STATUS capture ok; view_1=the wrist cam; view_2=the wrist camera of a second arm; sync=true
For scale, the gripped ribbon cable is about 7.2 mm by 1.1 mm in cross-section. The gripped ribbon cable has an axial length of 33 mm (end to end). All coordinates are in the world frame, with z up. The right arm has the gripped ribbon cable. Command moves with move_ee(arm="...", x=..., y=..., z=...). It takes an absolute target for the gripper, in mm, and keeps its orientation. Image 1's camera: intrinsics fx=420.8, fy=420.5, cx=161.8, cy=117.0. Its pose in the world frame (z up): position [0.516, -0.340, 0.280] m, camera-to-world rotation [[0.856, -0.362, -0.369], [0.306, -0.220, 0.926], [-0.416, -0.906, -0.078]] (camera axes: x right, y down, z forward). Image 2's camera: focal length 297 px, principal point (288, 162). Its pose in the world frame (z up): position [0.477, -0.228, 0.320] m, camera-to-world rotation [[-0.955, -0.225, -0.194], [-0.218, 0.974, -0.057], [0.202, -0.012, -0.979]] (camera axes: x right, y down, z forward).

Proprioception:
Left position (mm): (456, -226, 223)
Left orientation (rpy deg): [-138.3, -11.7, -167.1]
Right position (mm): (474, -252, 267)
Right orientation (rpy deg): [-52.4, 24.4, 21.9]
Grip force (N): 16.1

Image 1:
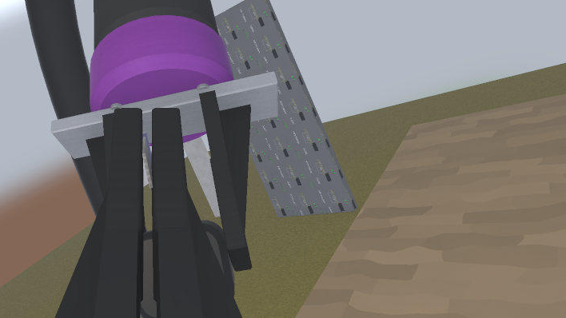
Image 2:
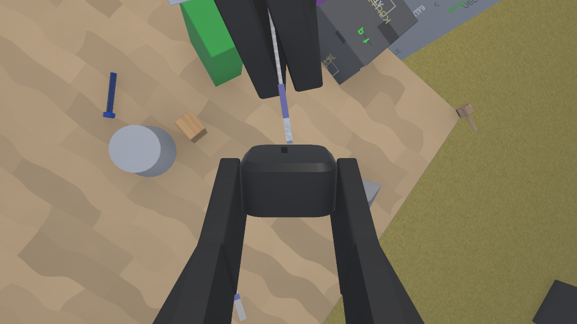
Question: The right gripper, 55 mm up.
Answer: move_ee(arm="right", x=474, y=-252, z=322)
